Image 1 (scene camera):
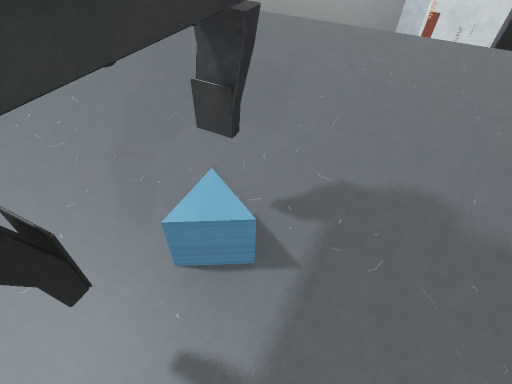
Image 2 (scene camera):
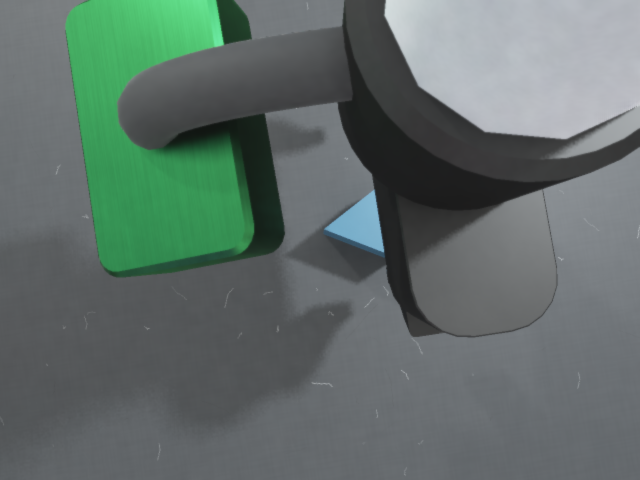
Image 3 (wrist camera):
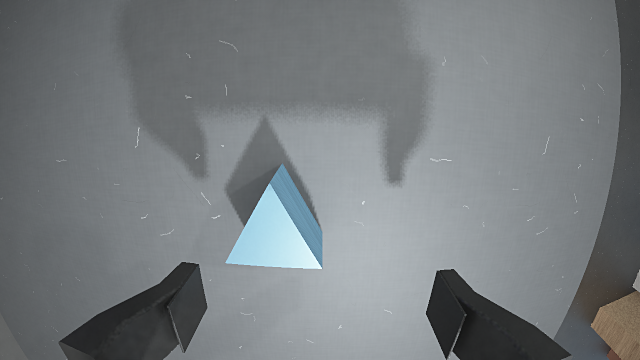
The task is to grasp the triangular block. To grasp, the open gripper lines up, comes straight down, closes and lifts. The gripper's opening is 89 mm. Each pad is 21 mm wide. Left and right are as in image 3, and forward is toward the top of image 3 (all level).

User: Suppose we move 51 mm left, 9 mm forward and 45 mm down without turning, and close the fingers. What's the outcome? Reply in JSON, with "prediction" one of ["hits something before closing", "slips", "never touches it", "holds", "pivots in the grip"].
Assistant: {"prediction": "hits something before closing"}
